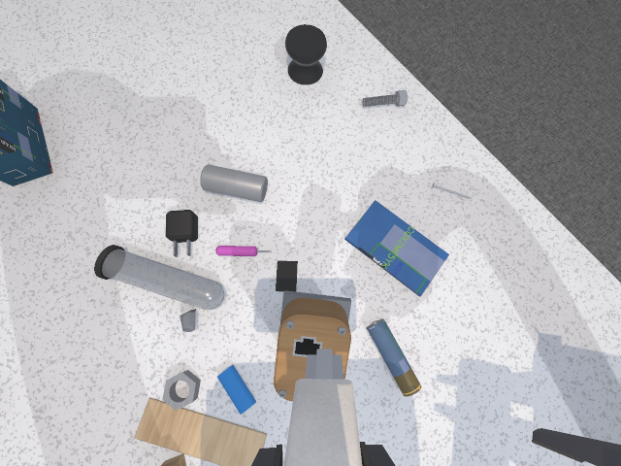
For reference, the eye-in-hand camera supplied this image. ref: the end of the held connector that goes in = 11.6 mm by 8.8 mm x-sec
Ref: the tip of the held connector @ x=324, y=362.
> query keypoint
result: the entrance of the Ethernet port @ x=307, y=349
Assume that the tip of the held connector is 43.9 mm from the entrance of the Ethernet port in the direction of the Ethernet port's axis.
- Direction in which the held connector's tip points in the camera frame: [0.05, -0.23, 0.97]

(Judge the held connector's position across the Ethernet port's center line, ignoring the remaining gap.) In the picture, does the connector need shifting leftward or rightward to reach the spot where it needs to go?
It needs shifting leftward.

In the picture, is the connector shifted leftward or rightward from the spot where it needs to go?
It's shifted rightward.
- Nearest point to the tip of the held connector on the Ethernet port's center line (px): x=304, y=420

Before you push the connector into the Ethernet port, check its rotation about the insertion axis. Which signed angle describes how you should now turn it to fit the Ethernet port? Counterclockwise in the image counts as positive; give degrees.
-8°

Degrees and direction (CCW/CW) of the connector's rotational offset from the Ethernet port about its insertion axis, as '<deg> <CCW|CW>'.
8 CCW

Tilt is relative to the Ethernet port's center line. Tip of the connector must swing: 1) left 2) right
1
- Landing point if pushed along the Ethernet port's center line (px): x=322, y=305
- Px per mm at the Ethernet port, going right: 2.0

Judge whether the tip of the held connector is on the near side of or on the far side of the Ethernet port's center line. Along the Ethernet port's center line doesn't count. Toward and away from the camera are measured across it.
Near side

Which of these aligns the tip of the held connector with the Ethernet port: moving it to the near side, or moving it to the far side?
Far side
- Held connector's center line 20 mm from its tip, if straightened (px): x=327, y=408
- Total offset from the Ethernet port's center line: 24 mm
